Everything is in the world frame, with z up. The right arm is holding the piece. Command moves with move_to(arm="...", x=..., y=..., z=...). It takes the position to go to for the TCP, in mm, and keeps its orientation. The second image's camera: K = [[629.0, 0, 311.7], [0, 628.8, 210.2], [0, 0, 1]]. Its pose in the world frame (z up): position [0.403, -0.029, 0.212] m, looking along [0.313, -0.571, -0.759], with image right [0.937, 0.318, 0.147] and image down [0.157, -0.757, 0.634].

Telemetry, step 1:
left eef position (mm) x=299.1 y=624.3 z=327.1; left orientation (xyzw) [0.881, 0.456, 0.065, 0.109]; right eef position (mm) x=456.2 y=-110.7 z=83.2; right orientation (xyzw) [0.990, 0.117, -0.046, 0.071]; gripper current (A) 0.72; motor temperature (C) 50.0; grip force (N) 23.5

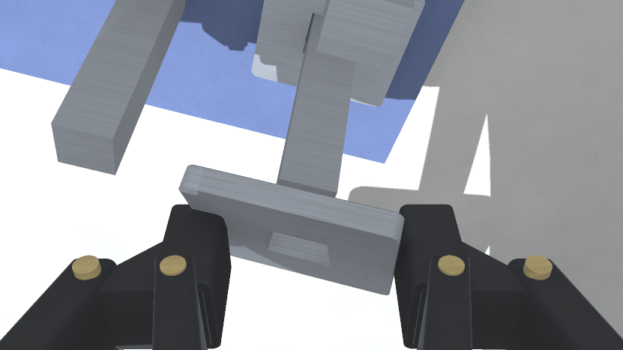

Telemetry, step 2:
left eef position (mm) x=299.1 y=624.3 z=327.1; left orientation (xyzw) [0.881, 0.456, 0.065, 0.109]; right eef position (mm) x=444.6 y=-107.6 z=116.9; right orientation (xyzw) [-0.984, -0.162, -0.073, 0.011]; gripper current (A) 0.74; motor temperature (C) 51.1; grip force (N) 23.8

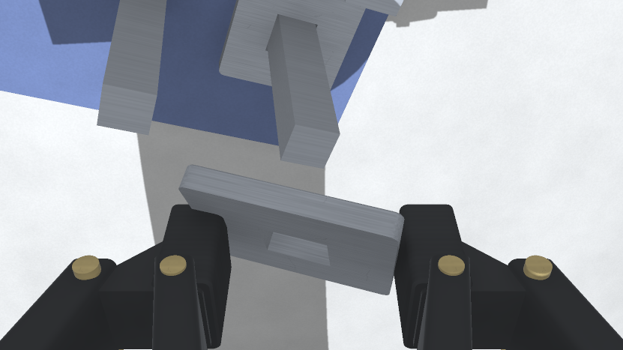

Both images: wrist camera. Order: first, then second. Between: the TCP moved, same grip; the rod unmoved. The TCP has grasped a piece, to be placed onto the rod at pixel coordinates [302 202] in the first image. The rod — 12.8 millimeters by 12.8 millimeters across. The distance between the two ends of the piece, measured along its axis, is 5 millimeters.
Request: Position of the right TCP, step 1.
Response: x=456.2 y=-110.7 z=83.2
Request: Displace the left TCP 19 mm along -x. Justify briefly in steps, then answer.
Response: Now at x=299.1 y=624.3 z=327.1
Move by x=-19.0 y=0.0 z=0.0
x: 299.1 - 19.0 = 280.1
y: 624.3 + 0.0 = 624.3
z: 327.1 + 0.0 = 327.1
So: move_to(arm="left", x=280.1, y=624.3, z=327.1)
